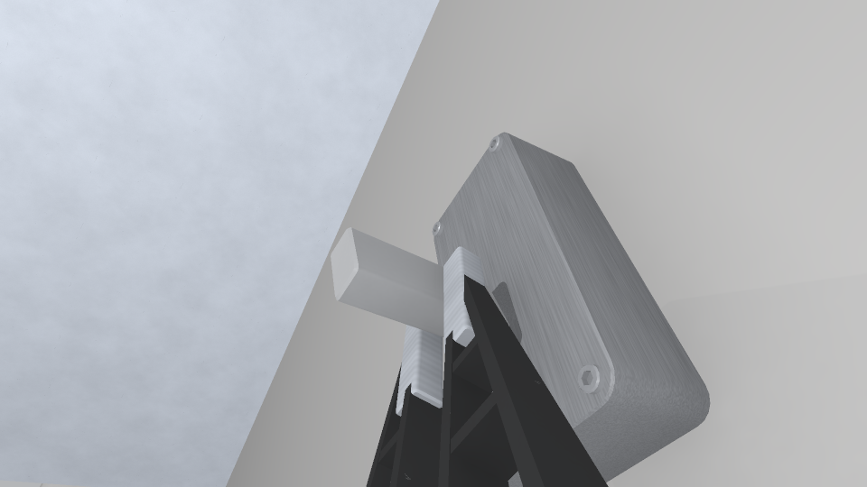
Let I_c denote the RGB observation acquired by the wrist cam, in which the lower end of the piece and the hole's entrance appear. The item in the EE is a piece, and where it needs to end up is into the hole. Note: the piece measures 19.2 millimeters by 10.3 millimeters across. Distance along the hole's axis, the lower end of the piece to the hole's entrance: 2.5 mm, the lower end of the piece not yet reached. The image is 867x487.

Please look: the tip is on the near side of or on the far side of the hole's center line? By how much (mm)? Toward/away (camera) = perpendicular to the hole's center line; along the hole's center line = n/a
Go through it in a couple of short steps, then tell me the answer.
Tip at [489, 318], hole at [500, 322]
Gap along the axis ≈ 2.5 mm
Pushed straight in, it lands at [496, 320]
Its miss has a component of 3.8 px to the far side
Scale that way ≈ 1.98 px/mm
Offset = 3.8 / 1.98 = 1.9 mm
Final answer: far side, 1.9 mm
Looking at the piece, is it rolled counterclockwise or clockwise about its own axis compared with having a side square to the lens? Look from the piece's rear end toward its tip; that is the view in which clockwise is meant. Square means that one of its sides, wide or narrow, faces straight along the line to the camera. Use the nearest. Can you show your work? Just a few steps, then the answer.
Across its tip, its midline runs from [480, 329] to [498, 307]
Square to the camera, that would run from [483, 333] to [494, 303]
So it's rolled about 29° clockwise
Final answer: clockwise
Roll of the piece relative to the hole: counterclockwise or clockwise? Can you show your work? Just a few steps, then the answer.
Across its tip, its midline runs from [480, 329] to [498, 307]
Matched to the hole, that would run from [479, 327] to [499, 309]
So it's rolled about 12° counterclockwise
Final answer: counterclockwise
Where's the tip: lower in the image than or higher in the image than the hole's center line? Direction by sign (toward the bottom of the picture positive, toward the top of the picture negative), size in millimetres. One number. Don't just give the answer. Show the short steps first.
Tip at [489, 318], hole at [500, 322]
Gap along the axis ≈ 2.5 mm
Pushed straight in, it lands at [496, 320]
Its miss has a component of 0.8 px toward the top of the picture
Scale that way ≈ 3.58 px/mm
Offset = 0.8 / 3.58 = 0.2 mm
Final answer: -0.2
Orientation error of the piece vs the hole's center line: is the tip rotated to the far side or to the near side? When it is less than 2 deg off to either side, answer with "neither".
far side
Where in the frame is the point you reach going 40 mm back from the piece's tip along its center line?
[365, 270]
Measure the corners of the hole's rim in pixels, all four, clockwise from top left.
[504, 277], [524, 340], [495, 369], [479, 306]
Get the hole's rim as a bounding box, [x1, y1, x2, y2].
[479, 277, 524, 369]
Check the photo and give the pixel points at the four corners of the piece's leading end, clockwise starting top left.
[488, 287], [510, 328], [490, 351], [471, 309]
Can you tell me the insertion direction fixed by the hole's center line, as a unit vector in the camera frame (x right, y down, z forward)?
[0.87, 0.28, 0.40]
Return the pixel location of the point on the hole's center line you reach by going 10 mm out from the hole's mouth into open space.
[470, 314]
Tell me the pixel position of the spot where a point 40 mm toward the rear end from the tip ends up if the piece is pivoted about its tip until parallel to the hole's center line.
[356, 282]
